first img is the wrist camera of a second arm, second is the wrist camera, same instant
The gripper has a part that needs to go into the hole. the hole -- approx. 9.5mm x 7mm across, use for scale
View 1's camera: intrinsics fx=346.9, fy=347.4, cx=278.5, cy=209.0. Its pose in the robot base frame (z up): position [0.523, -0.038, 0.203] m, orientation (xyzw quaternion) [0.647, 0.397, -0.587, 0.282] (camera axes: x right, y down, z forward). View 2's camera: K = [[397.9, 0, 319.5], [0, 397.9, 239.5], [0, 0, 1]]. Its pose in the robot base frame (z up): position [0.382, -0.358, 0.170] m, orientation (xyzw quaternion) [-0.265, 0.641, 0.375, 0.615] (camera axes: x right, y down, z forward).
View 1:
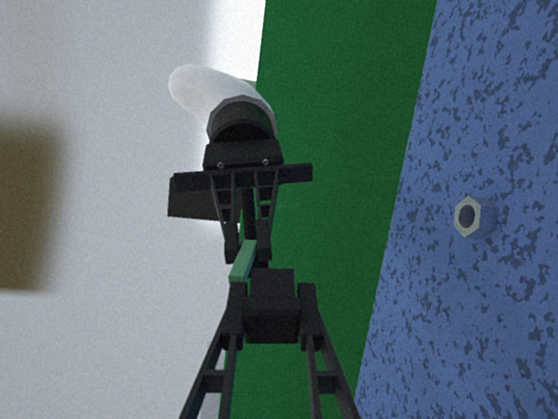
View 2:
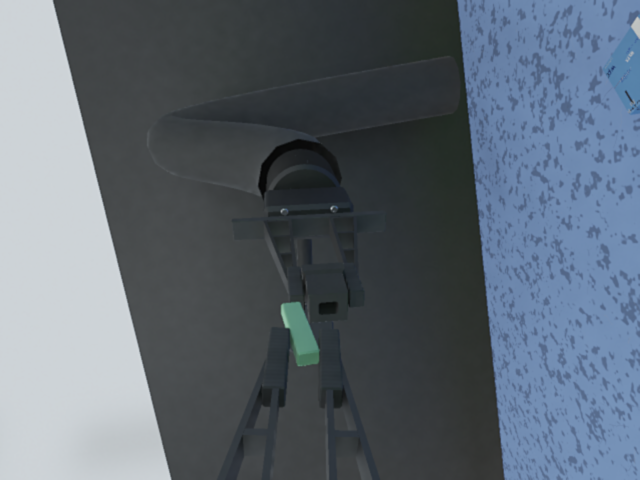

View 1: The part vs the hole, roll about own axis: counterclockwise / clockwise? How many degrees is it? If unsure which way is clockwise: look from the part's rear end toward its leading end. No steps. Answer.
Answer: 3 degrees clockwise

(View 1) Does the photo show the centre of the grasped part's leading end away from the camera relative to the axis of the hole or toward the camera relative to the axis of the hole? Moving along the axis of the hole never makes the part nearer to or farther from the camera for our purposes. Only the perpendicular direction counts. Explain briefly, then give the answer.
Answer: Leading end at (236, 281), hole at (272, 281)
Gap along the axis ≈ 9.8 mm
Pushed straight in, it lands at (234, 295)
Its miss has a component of 16.2 px away from the camera
Scale that way ≈ 1.63 px/mm
Offset = 16.2 / 1.63 = 9.9 mm
=> away

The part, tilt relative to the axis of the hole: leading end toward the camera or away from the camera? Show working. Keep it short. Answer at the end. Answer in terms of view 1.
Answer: Leading end at (236, 281)
30 mm back along its center line: (248, 249)
If it were straight, that would be at (241, 245)
The difference has a component of 3.3 px away from the camera
At about 1.43 px/mm, that's 3.3 / 1.43 = 2.3 mm
Its rear end leans asin(2.3 / 30) = 4° that way, so its leading end points toward the camera
=> toward

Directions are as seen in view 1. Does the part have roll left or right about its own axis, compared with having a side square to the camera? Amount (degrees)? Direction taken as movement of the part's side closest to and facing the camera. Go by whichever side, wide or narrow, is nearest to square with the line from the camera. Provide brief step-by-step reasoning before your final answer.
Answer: Across its leading end, its midline runs from (229, 280) to (243, 281)
Square to the camera, that would run from (229, 278) to (243, 283)
So it's rolled about 22° left
=> 22 degrees left

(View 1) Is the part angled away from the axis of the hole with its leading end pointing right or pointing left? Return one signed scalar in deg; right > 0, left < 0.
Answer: -9
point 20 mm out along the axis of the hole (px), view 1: (272, 254)
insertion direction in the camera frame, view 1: [0.01, 0.50, -0.87]
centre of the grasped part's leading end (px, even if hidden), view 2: (290, 308)
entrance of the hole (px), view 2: (328, 308)
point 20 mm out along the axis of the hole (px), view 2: (334, 335)
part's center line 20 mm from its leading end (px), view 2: (299, 333)
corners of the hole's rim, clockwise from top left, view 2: (318, 302), (338, 301), (338, 313), (318, 315)
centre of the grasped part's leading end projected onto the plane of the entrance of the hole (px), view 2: (289, 295)

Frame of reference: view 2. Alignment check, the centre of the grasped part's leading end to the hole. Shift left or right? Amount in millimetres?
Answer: 16.8 mm right

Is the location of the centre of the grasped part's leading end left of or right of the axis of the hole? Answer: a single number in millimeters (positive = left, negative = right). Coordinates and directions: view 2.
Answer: 16.8
